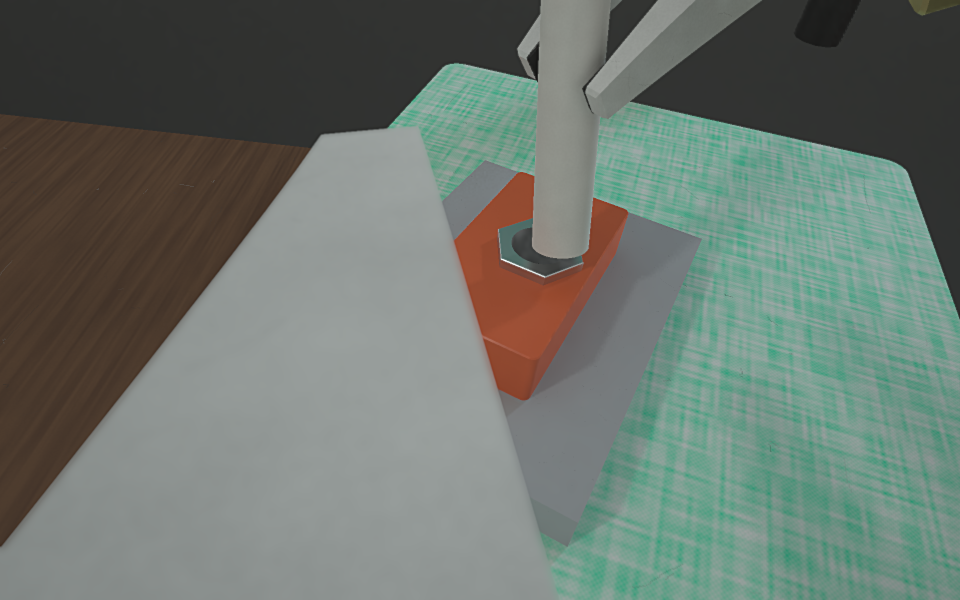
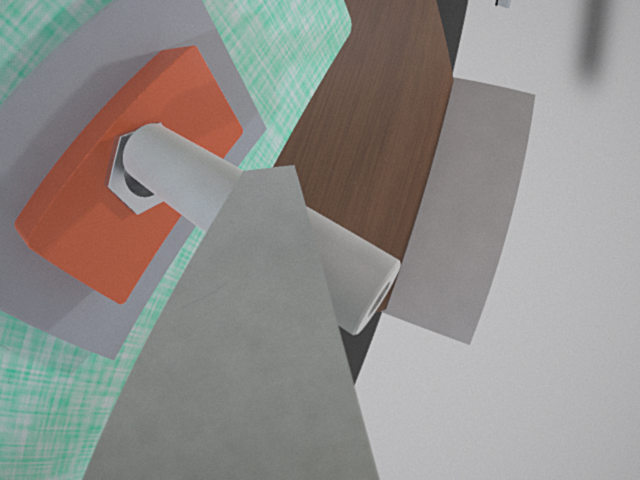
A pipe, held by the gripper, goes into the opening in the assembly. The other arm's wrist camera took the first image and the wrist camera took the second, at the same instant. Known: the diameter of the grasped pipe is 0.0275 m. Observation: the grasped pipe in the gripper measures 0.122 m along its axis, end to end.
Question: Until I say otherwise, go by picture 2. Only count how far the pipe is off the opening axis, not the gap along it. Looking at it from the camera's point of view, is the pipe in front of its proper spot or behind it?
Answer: front
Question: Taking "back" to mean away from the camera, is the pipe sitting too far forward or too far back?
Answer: too far forward
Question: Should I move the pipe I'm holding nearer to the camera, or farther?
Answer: I should move it farther.
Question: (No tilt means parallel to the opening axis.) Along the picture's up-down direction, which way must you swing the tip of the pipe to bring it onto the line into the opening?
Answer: Downward
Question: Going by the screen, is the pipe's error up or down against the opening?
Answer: The error is up on the screen.
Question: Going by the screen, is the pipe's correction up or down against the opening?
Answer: The correction is down on the screen.
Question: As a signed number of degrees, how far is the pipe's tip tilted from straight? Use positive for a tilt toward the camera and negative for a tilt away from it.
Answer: +6°
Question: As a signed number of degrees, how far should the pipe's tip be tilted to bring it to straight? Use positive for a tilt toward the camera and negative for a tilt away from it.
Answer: -6°
